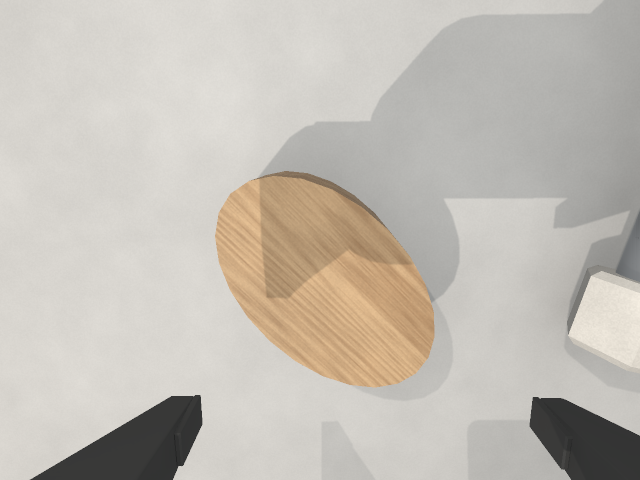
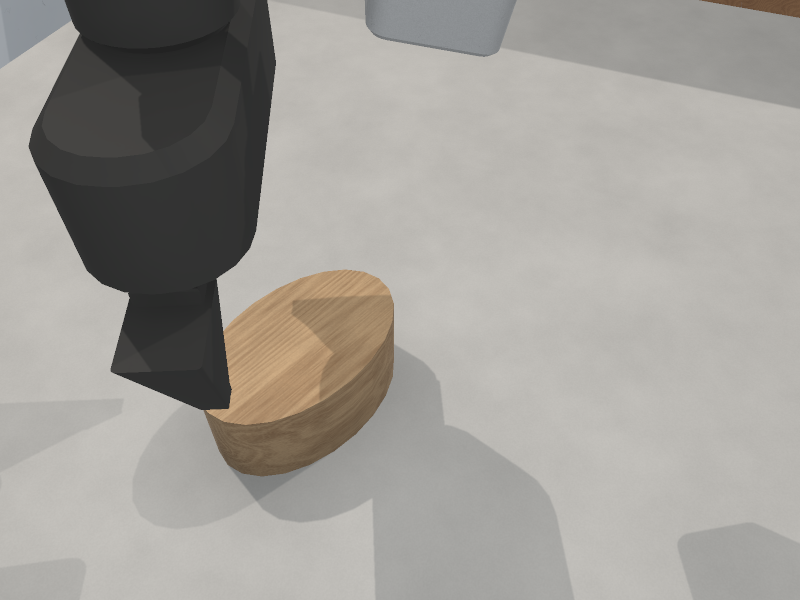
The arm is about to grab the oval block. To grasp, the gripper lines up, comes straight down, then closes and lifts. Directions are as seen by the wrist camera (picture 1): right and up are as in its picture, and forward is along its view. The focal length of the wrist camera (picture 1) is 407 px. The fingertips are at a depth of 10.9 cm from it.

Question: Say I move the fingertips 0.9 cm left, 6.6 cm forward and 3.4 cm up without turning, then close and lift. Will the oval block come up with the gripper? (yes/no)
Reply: yes

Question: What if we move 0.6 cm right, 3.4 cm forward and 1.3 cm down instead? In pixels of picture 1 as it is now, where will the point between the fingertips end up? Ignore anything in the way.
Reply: (369, 405)

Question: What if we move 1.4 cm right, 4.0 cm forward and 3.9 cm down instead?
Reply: (391, 470)
